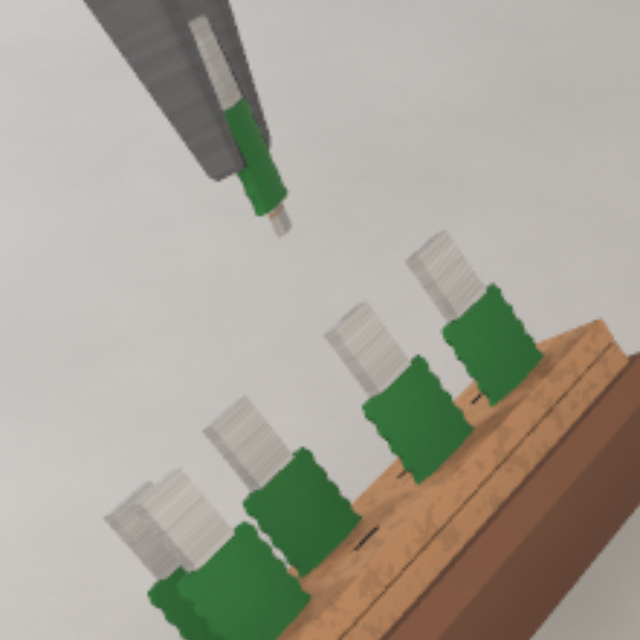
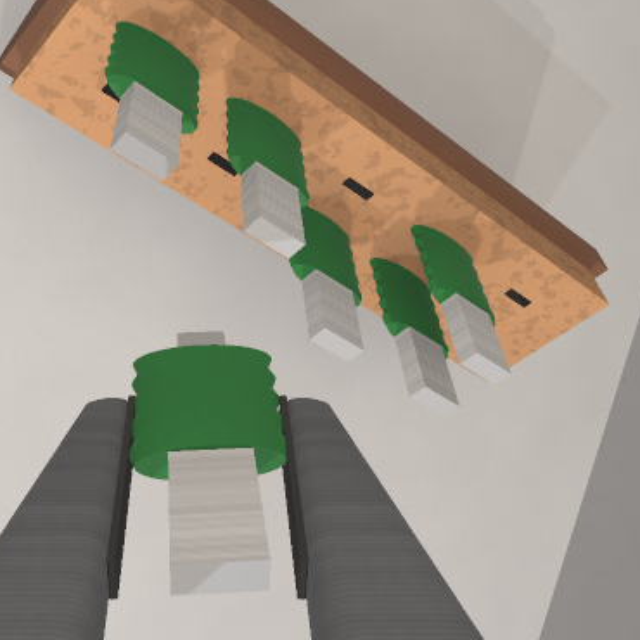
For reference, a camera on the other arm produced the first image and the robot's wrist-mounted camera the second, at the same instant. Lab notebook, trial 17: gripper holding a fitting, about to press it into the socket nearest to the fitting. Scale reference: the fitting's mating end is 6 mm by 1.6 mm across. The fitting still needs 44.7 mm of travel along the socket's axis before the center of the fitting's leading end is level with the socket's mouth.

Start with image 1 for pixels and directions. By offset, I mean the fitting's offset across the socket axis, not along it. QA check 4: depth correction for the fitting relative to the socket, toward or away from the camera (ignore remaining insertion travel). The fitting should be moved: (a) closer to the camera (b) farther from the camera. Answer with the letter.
a
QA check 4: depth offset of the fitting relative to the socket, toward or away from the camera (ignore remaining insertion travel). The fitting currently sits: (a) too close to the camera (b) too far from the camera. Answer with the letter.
b
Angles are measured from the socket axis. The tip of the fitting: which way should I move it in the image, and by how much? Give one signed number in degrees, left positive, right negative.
-12°
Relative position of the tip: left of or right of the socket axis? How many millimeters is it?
6.9 mm right
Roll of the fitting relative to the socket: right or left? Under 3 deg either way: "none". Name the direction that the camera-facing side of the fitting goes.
Right
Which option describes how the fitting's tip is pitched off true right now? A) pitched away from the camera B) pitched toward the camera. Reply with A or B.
A
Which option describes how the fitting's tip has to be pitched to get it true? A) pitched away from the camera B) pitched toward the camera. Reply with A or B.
B
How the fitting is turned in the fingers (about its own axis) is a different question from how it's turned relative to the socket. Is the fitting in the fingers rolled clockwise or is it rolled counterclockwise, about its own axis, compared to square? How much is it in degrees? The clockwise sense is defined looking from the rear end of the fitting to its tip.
0 deg
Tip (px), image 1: (285, 231)
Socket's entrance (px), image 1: (409, 467)
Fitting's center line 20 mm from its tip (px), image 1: (230, 112)
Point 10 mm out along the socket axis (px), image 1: (376, 422)
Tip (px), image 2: (200, 336)
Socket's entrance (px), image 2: (224, 164)
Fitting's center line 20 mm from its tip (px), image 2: (210, 455)
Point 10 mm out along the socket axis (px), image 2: (224, 199)
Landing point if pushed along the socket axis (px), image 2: (204, 136)
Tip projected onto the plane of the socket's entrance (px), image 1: (439, 442)
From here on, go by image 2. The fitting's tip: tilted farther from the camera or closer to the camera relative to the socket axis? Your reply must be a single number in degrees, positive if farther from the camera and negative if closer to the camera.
14
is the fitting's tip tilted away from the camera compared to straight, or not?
yes
